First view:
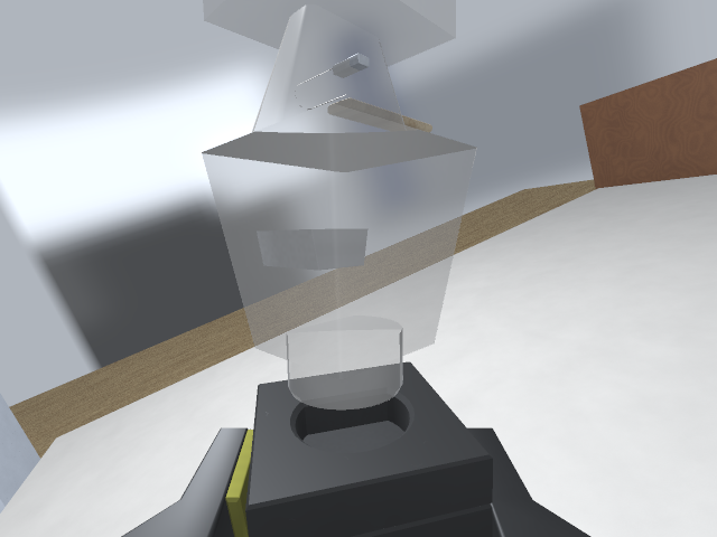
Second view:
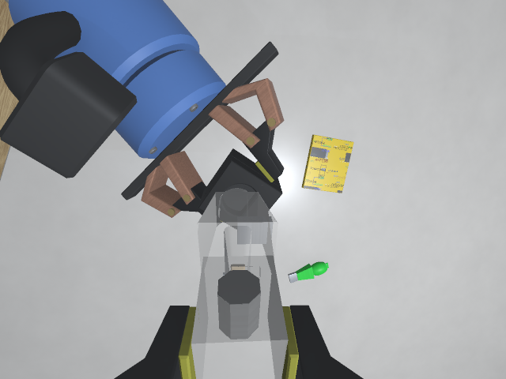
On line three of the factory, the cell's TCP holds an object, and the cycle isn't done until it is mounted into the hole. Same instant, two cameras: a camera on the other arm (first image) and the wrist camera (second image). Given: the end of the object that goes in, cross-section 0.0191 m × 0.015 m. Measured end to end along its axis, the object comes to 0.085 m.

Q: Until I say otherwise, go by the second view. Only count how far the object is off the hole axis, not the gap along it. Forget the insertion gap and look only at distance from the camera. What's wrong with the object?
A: Too close to the camera.

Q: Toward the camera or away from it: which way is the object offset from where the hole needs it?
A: Toward

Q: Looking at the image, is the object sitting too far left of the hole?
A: Yes

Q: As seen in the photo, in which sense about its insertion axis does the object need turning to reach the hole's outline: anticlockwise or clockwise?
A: clockwise

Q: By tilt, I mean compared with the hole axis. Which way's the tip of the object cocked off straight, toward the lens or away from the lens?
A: Toward

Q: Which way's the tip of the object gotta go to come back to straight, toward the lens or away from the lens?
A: Away
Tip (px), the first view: [345, 384]
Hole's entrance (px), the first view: [352, 412]
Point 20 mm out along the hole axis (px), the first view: [345, 304]
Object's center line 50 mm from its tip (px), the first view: [338, 74]
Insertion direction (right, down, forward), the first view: [0.06, 0.98, 0.18]
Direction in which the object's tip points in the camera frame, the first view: [0.02, 1.00, 0.09]
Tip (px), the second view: [236, 202]
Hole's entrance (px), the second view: [240, 201]
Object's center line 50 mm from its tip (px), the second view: [238, 274]
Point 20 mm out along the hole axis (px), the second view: [239, 219]
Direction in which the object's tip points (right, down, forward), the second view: [-0.06, -0.50, 0.86]
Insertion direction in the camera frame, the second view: [-0.03, -0.42, 0.91]
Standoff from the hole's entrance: 7 mm
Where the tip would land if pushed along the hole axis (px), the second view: [237, 196]
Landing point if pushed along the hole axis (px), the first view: [348, 422]

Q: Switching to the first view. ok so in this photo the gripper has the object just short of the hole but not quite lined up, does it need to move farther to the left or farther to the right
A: farther to the right
